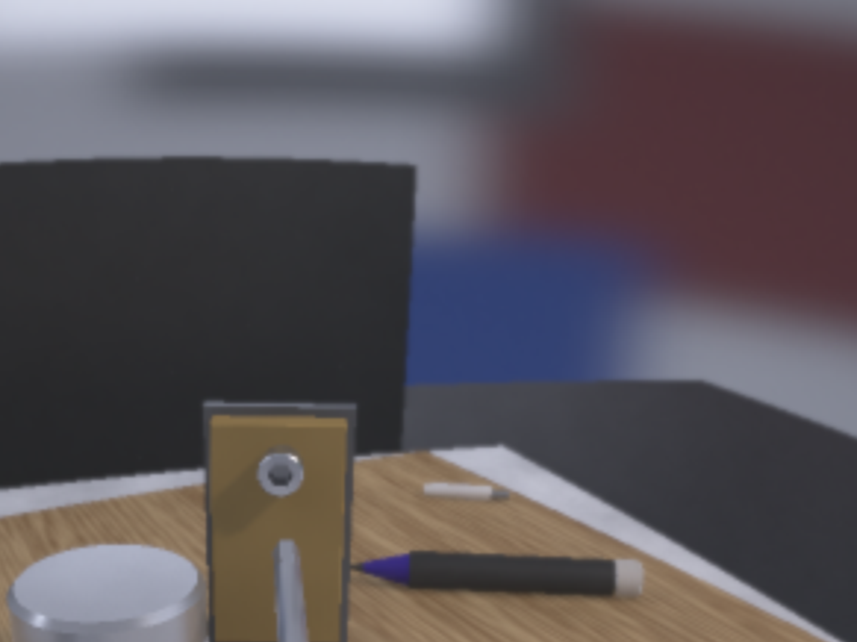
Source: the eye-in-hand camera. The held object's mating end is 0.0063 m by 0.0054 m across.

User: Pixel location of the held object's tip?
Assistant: (285, 549)
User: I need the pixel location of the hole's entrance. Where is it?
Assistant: (280, 475)
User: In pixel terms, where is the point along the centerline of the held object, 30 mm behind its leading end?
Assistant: (291, 623)
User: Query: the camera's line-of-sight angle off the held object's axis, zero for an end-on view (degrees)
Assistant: 31.3 degrees
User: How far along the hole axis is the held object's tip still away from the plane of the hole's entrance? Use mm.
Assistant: Unclear from this far: roughly 12 to 38 mm. A closer look would help.
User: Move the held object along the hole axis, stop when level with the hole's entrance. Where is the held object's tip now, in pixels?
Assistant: (290, 505)
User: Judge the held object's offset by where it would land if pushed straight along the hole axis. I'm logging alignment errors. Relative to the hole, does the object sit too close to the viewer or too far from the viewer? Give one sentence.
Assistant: It sits too far from the viewer.
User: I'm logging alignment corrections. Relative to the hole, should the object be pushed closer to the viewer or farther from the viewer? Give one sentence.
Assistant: It should be pushed closer to the viewer.
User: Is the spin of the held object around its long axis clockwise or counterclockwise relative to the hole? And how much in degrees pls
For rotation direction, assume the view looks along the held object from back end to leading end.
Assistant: Unclear from this view: somewhere between 15.0 degrees clockwise and 17.0 degrees counterclockwise. I'd look again from closer, or from another side.
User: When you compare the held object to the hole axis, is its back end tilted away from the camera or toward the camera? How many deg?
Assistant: away, 8.3 degrees
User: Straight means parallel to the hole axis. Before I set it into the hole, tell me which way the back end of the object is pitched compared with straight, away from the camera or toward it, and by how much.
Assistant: Away from the camera by 8.3°
